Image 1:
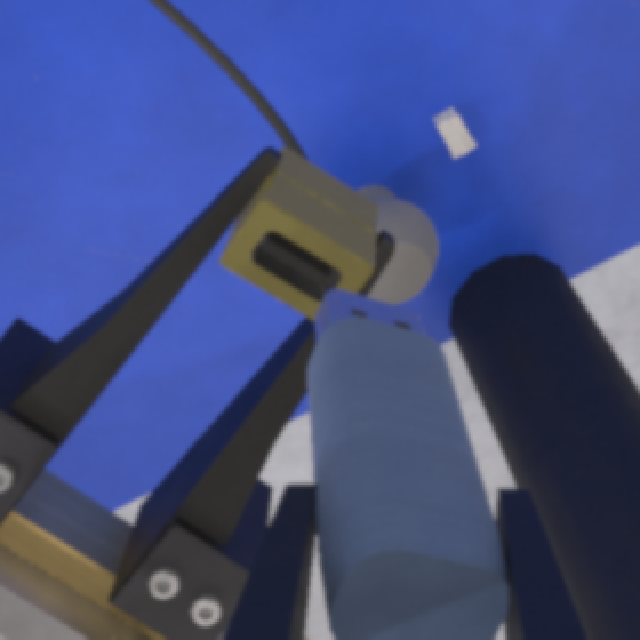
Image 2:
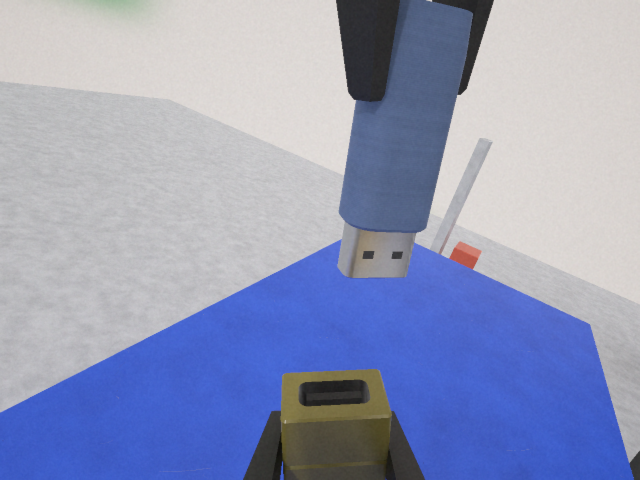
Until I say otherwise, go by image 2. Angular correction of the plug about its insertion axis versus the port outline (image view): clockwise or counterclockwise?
clockwise

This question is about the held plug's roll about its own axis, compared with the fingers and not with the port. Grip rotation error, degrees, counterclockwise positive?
-21°

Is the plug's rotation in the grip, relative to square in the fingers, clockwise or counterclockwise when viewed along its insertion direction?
Clockwise

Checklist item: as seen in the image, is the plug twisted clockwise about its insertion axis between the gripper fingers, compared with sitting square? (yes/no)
Yes

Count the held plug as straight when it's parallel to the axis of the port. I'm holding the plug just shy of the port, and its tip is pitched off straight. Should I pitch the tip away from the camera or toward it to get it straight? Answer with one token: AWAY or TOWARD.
AWAY

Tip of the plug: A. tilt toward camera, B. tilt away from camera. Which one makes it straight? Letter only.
B

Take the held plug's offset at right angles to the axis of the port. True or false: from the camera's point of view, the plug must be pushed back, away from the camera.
False

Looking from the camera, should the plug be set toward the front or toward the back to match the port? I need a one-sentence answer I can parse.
It should be set toward the front.

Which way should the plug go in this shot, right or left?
It should go left.

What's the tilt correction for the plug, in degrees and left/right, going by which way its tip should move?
7° right

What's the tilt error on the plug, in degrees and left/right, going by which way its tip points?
7° left
